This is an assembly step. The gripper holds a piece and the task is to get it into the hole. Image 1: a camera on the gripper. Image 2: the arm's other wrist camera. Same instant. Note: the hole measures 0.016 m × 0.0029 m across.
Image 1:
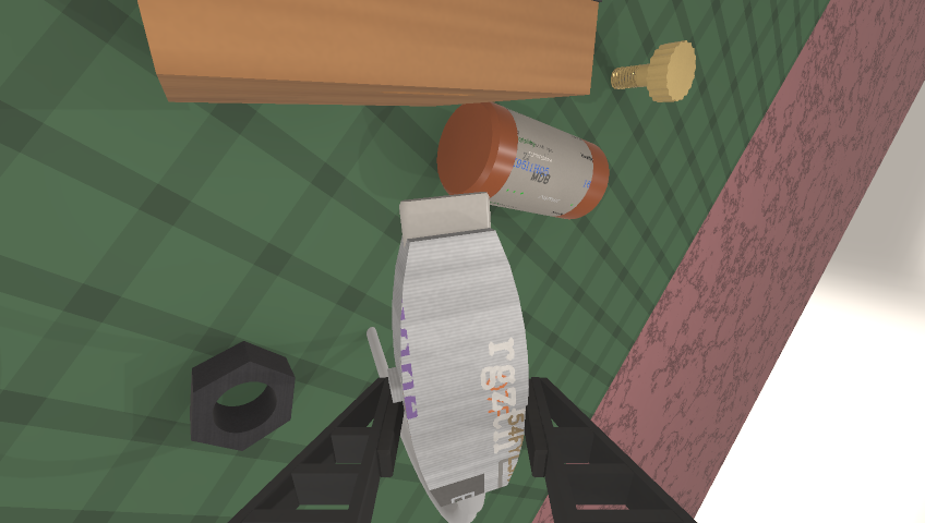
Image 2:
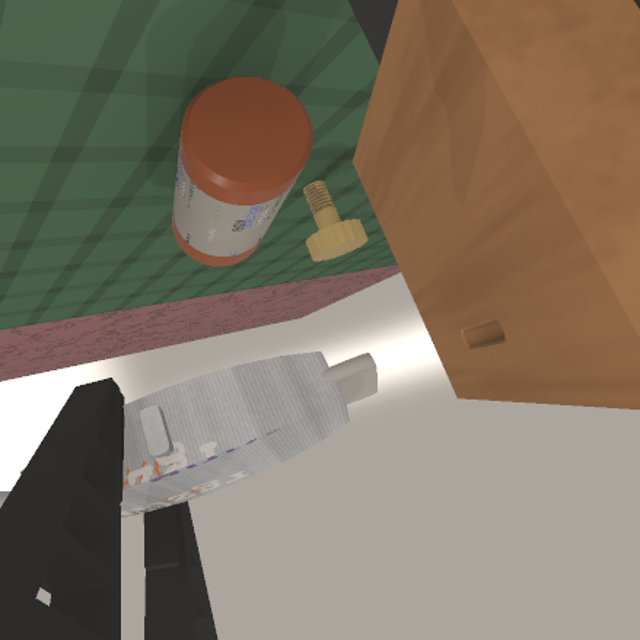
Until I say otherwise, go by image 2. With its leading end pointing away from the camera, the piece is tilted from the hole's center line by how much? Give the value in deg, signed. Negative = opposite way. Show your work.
If it were straight, the piece would be seen about 82° from end-on
It's seen about 83° from end-on
Its tail end leans 83 - 82 = 1° away from the camera, so its leading end points towards the camera
So: -1

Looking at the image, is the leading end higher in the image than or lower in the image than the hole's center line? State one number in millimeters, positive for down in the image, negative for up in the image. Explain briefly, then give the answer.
Leading end at (373, 373), hole at (480, 335)
Gap along the axis ≈ 16.0 mm
Pushed straight in, it lands at (480, 342)
Its miss has a component of 6.7 px down in the image
Scale that way ≈ 6.95 px/mm
Offset = 6.7 / 6.95 = 1.0 mm
So: +1.0

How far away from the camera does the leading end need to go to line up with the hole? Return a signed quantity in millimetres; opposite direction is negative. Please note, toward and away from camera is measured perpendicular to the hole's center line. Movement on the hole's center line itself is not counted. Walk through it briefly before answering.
Image 2: leading end at (373, 373), hole at (480, 335)
Image 1: leading end at (444, 196), hole at (430, 93)
Let g be the gap along the axis, d the offset away from image 2's camera, and s the offset downward in image 2
s ≈ 1.0 mm
In image 2 it looks 15.7 mm out along the axis: 0.95 g + 0.32 d = 15.7
In image 1 it looks 1.8 mm across the axis (right is positive): 0.87 d + 0.5 s = 1.8
Solving: g = 16.0 mm, d = 1.5 mm
So: -1.5

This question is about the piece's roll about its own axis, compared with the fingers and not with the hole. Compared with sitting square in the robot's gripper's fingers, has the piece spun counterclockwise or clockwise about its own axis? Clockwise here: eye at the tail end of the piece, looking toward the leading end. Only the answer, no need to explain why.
clockwise

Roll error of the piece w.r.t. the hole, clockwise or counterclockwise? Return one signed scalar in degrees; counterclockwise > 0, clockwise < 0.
+18
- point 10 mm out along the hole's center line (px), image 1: (433, 160)
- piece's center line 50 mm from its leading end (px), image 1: (465, 438)
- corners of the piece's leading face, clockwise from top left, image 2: (368, 350), (377, 365), (377, 393), (370, 380)
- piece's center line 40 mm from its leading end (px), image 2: (148, 459)
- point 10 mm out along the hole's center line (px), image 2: (412, 355)
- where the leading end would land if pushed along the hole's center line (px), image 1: (442, 93)

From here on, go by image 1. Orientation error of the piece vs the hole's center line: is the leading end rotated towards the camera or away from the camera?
away

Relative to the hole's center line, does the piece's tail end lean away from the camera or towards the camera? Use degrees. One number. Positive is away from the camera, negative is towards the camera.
-4
